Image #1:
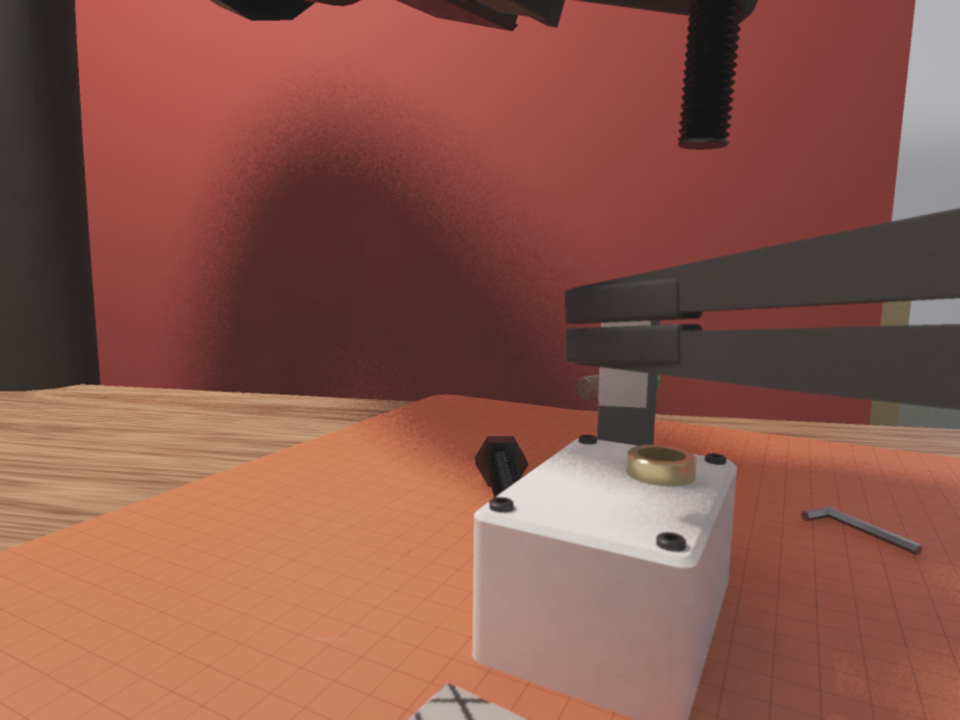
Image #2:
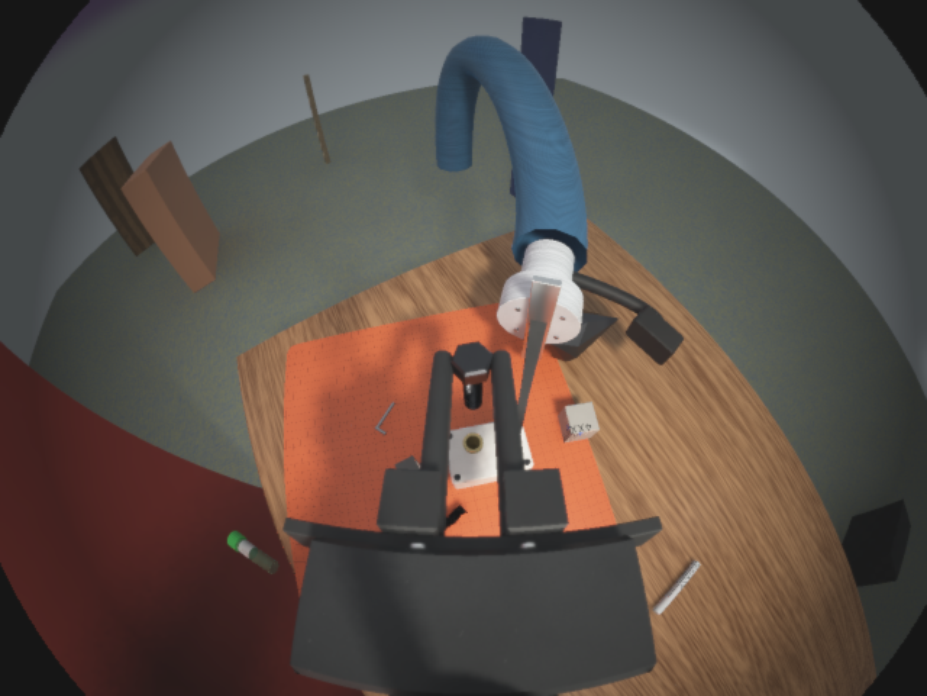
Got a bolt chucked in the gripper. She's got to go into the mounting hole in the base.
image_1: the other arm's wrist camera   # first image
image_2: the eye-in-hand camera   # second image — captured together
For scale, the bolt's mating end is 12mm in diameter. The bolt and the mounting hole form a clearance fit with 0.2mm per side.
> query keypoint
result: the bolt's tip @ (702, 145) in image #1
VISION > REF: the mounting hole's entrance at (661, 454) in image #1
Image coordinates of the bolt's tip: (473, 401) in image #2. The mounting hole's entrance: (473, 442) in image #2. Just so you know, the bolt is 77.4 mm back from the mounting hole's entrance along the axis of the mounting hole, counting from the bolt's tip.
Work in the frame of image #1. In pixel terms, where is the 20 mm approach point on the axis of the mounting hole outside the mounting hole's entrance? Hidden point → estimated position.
(665, 379)
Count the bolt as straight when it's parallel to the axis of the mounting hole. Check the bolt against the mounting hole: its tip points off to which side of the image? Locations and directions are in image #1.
Left
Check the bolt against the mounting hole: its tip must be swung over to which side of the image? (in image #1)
Right
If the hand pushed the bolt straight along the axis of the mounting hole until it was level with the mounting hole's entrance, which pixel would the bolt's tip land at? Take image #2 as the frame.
(473, 435)
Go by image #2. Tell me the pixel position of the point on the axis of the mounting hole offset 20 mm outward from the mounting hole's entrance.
(473, 435)
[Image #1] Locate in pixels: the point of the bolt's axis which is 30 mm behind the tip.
(715, 10)
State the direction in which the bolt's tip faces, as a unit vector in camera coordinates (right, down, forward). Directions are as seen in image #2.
[0.01, 0.54, 0.84]
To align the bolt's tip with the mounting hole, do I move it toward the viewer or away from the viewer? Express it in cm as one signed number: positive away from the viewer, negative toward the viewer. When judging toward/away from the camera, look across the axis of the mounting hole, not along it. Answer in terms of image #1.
0.22
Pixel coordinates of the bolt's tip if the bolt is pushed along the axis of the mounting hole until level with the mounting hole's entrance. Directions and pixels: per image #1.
(682, 458)
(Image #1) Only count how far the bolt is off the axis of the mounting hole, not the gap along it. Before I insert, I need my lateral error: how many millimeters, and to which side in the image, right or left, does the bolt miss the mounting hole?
5.3 mm, right
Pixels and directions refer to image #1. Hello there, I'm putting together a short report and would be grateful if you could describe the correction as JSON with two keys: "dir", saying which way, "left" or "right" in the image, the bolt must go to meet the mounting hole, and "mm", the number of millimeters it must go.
{"dir": "left", "mm": 5.3}
